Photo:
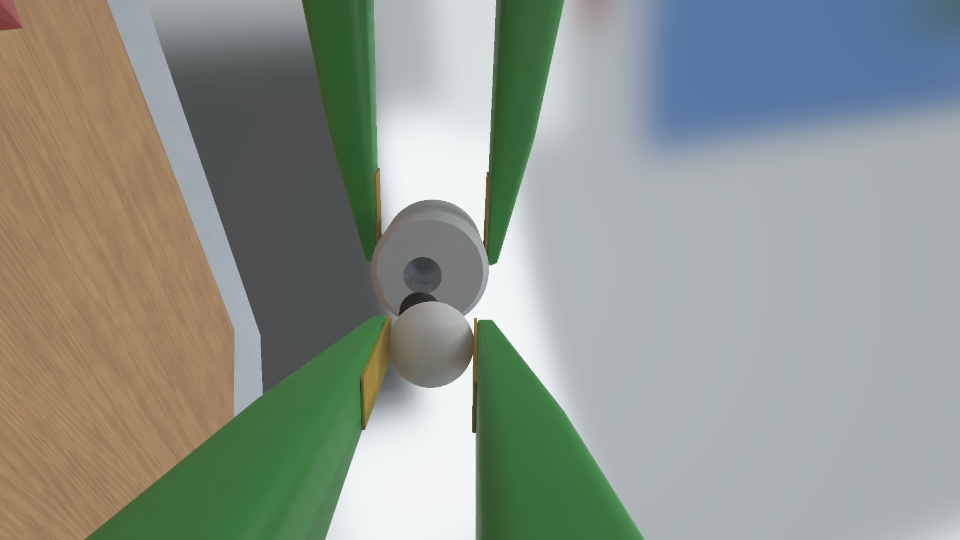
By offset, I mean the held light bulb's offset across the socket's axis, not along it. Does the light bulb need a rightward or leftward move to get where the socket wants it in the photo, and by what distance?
Leftward, 0.8 mm

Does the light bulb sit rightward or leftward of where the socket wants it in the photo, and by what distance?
Rightward, 0.8 mm

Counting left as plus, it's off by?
-0.8 mm

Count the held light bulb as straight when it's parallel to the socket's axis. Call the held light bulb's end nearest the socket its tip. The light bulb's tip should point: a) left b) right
b

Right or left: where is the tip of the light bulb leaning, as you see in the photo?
left

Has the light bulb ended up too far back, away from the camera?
Yes
